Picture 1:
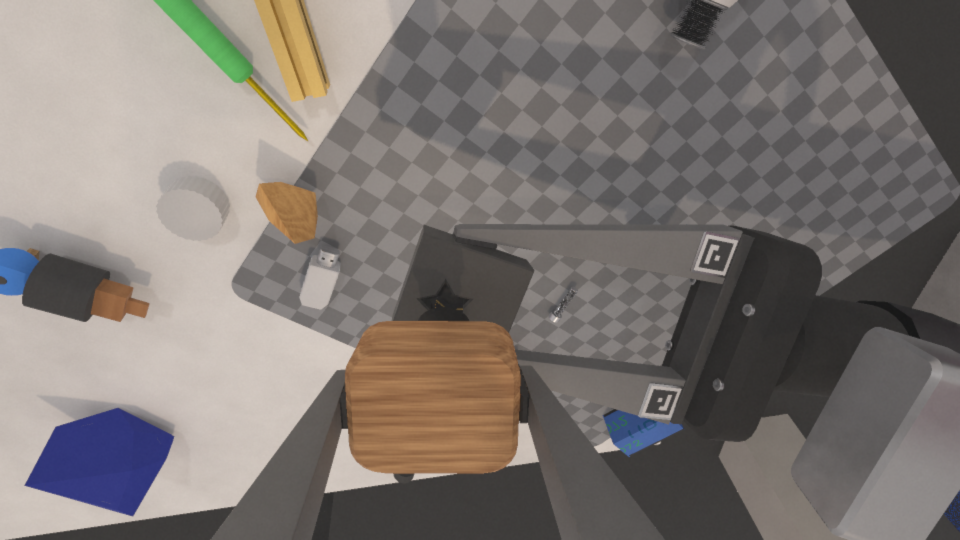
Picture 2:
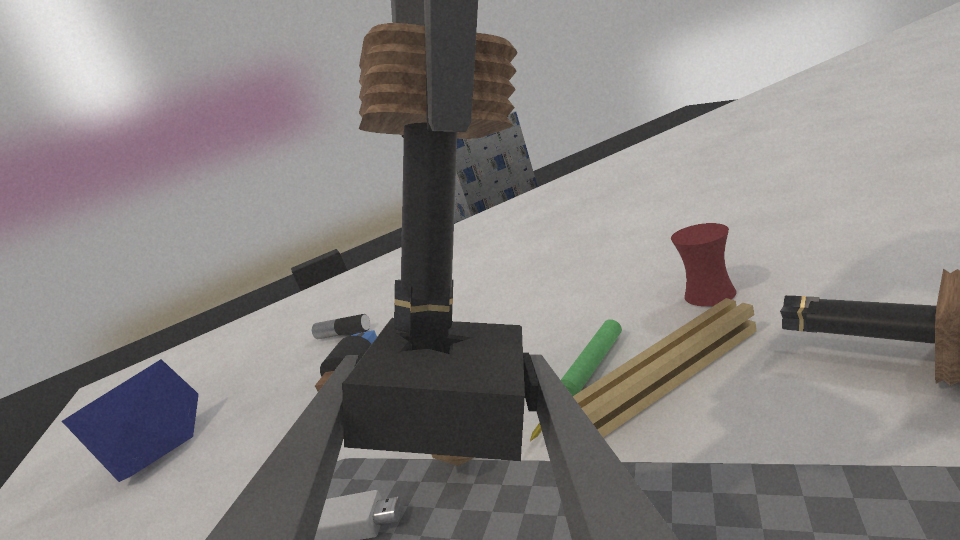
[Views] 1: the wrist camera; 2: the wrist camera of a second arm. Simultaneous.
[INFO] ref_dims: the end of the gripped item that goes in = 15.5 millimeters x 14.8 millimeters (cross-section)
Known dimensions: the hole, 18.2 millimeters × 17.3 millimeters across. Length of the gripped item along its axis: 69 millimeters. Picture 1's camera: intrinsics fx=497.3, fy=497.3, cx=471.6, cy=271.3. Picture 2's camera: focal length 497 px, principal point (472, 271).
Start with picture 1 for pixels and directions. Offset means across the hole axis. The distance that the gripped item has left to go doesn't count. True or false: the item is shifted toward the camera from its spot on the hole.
False
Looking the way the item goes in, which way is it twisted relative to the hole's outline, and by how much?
Counterclockwise, 19°
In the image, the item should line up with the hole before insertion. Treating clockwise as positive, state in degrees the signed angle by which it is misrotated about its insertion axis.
-19°
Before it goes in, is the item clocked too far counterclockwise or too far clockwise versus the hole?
counterclockwise
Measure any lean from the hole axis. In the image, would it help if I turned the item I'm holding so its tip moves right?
No
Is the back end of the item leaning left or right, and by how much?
Left, 4°
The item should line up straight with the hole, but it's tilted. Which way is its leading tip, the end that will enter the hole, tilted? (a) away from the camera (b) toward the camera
a
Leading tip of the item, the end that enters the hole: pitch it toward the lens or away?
Toward the lens
